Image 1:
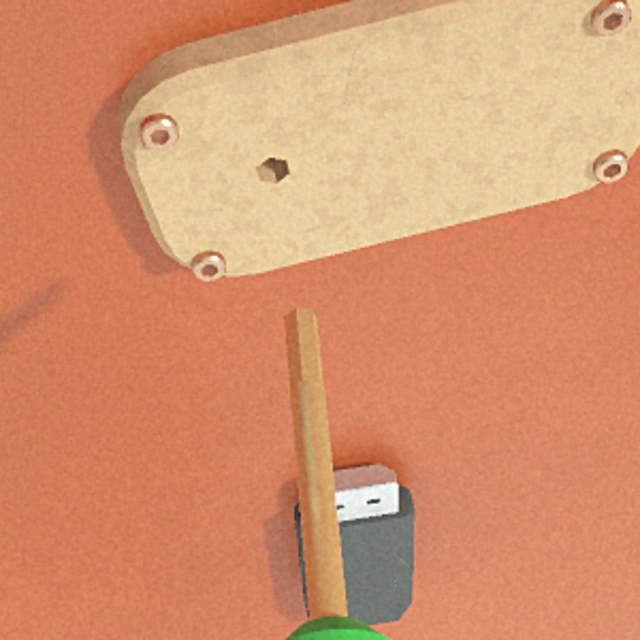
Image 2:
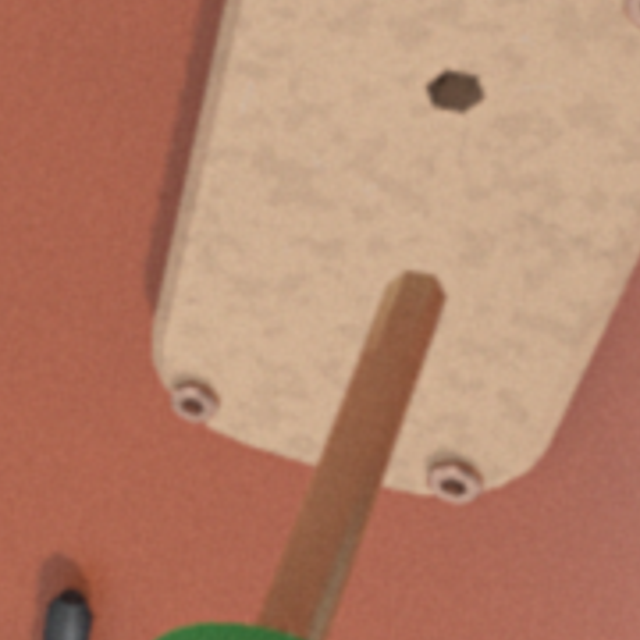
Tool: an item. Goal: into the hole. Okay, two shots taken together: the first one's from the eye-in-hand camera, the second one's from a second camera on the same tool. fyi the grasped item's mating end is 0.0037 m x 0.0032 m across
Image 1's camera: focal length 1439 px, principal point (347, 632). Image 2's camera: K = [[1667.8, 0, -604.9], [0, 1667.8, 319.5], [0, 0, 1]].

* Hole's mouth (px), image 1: (273, 170)
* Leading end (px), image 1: (300, 316)
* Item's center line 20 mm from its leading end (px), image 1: (314, 469)
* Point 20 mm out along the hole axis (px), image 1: (298, 299)
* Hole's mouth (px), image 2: (454, 91)
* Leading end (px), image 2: (417, 289)
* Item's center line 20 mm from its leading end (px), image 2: (352, 464)
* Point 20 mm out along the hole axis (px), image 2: (395, 243)
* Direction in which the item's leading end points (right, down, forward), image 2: [0.57, -0.56, 0.60]
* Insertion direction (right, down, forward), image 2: [0.56, -0.62, 0.55]
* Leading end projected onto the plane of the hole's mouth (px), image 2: (487, 97)
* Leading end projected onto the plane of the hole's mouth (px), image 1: (268, 157)

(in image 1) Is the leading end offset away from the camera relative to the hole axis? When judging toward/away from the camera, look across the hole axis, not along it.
No

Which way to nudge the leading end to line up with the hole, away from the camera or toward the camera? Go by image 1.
Away

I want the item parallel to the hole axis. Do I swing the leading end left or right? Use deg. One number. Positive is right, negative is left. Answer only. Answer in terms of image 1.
-5
